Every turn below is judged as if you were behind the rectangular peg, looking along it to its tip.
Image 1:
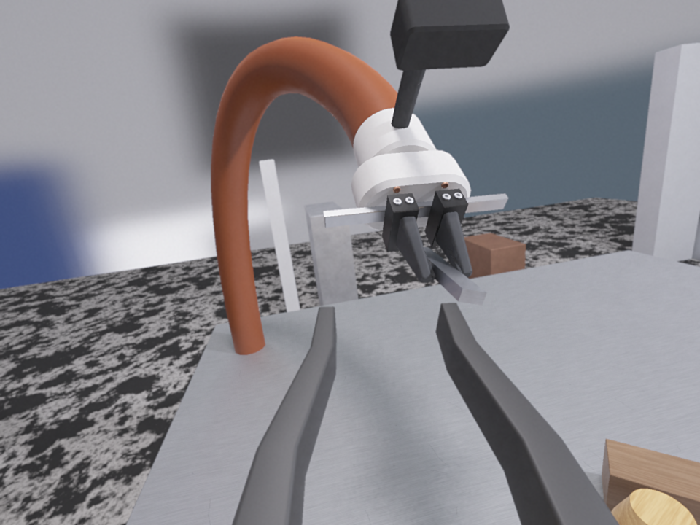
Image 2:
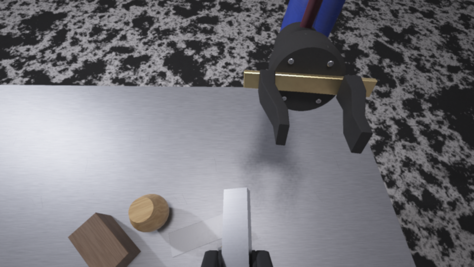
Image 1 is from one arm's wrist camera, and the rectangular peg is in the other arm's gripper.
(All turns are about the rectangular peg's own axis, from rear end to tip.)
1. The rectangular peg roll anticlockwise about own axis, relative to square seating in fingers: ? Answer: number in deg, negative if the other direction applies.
17
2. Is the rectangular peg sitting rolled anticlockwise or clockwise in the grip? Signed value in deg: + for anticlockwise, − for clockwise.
17
